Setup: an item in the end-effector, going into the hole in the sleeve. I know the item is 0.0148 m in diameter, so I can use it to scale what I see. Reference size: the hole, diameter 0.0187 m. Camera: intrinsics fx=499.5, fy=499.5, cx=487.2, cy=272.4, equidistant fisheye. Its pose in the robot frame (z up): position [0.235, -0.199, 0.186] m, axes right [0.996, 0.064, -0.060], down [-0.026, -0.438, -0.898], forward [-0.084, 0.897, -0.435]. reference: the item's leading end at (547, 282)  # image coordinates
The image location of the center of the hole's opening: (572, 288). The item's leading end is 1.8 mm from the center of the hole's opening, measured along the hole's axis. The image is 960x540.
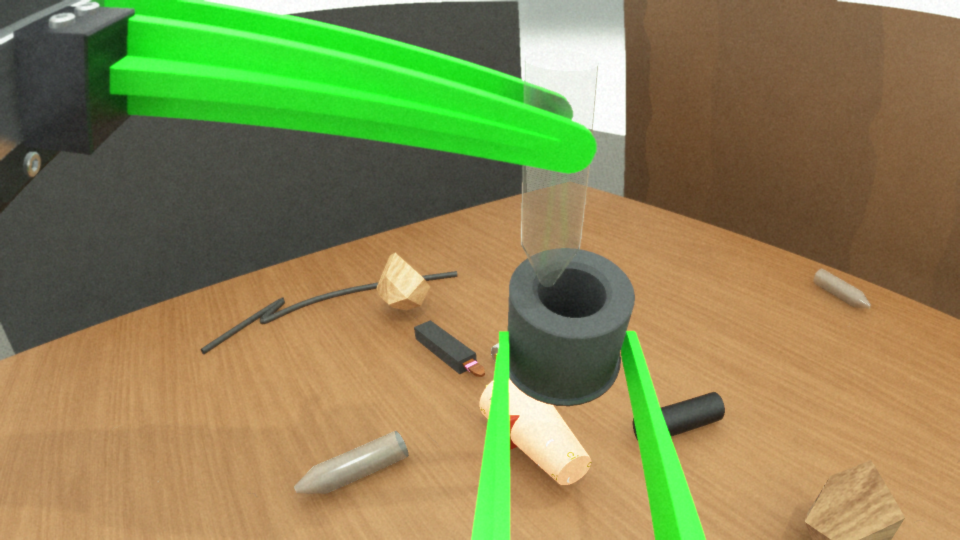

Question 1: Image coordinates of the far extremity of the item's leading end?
(548, 277)

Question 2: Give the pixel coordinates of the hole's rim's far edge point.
(575, 265)

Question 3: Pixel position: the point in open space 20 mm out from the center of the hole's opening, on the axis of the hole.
(581, 228)

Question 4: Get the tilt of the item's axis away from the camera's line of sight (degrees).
48 deg

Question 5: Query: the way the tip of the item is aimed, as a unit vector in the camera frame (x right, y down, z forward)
[0.02, 0.76, 0.65]

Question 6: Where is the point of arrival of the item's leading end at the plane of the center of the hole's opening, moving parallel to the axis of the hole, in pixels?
(546, 287)

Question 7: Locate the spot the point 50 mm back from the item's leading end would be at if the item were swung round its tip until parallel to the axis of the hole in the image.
(563, 104)

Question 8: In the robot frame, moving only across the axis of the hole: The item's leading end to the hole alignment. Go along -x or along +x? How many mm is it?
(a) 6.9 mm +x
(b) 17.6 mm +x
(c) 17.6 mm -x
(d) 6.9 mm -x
a

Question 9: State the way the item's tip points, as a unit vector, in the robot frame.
[-0.06, 0.26, -0.96]

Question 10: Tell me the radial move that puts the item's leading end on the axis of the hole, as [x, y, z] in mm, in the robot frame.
[6.9, -0.1, -0.5]

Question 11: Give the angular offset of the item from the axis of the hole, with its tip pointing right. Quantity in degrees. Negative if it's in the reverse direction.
+1

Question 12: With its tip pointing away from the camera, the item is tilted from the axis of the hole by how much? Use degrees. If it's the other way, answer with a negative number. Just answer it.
-2

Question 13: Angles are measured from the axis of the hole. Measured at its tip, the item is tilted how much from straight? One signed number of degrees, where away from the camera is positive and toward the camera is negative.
-2°

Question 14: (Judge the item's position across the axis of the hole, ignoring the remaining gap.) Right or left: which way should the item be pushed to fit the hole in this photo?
It should be pushed to the right.

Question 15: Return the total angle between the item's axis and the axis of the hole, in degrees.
2 deg

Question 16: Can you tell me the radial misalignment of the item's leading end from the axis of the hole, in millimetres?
6.9 mm
